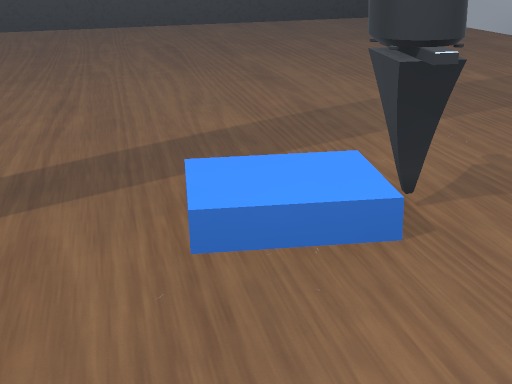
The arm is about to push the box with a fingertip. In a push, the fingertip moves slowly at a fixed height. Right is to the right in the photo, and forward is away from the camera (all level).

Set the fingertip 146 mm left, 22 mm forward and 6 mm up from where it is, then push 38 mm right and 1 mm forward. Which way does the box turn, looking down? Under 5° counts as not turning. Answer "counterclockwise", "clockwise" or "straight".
clockwise
